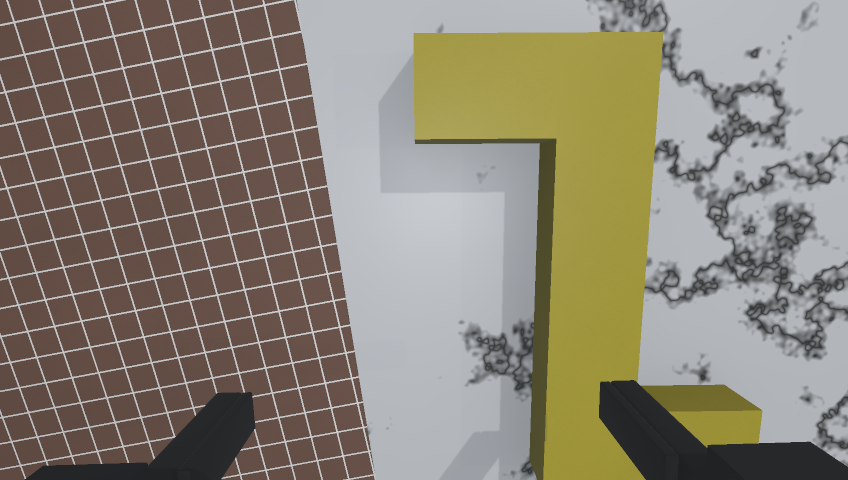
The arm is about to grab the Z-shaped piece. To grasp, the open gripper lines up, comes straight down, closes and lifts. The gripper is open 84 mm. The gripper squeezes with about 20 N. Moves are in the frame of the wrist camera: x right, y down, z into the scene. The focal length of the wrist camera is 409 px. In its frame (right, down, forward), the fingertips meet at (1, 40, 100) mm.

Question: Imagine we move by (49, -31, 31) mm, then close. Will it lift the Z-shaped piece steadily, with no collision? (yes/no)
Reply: yes
